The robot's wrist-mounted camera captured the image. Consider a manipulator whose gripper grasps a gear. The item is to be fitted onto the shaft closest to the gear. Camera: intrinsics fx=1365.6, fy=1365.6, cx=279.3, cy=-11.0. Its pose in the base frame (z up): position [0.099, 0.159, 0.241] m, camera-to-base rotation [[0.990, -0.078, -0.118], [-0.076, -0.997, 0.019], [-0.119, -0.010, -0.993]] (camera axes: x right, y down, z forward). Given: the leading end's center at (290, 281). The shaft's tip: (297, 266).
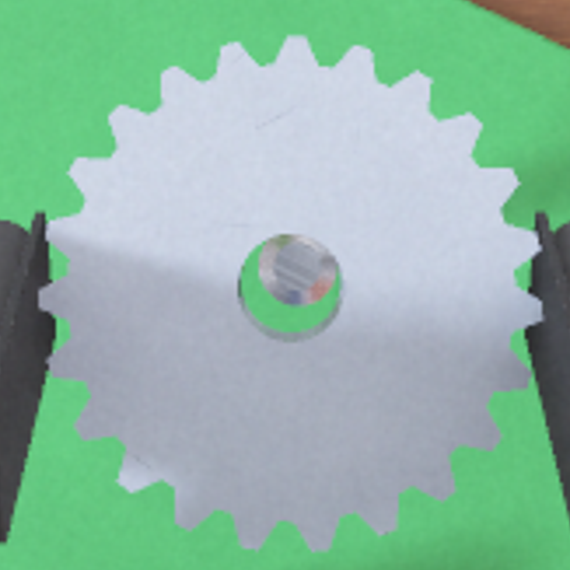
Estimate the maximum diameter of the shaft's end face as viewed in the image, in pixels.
49
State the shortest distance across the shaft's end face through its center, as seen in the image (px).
47
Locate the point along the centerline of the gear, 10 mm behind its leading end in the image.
(290, 287)
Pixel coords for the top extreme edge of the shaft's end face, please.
(297, 242)
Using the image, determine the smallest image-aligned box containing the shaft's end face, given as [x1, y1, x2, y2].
[273, 242, 321, 291]
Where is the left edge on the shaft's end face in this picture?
(273, 266)
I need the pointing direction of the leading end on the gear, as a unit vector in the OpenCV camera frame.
[0.01, 0.14, 0.99]
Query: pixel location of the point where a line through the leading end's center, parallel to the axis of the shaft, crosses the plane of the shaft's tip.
(293, 276)
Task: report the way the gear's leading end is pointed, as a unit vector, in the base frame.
[-0.12, -0.12, -0.98]
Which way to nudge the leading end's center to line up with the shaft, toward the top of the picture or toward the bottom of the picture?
Up
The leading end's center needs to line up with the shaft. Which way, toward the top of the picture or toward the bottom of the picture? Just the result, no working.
Up
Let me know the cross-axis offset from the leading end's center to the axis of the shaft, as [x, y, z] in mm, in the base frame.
[0.5, 1.2, -0.2]
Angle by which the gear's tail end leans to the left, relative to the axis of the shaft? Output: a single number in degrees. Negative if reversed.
-3
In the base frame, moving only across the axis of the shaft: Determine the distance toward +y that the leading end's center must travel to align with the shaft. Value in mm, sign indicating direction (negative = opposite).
1.2
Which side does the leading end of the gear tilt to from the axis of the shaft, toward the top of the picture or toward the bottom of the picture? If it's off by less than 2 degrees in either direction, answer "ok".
ok
